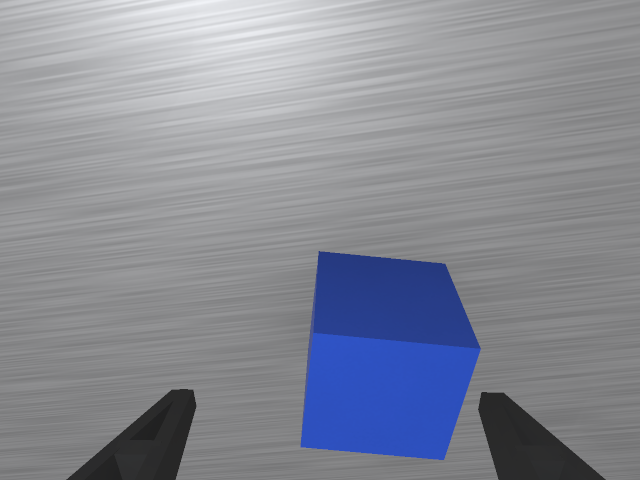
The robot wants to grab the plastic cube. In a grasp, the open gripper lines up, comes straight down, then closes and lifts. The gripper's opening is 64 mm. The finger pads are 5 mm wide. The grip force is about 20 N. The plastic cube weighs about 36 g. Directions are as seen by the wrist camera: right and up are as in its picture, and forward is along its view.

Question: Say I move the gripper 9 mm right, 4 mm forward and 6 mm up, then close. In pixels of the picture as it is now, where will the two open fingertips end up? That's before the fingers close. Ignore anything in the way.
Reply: [238, 365] and [512, 367]

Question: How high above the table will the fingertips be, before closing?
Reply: 25 mm

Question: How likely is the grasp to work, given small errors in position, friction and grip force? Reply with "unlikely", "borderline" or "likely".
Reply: likely
